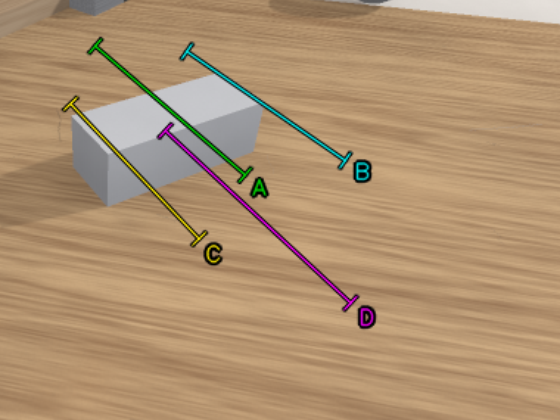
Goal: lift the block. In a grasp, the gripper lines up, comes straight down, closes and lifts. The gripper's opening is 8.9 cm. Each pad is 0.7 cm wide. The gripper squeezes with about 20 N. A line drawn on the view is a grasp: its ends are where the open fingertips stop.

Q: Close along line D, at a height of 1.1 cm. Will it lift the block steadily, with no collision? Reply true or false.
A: false
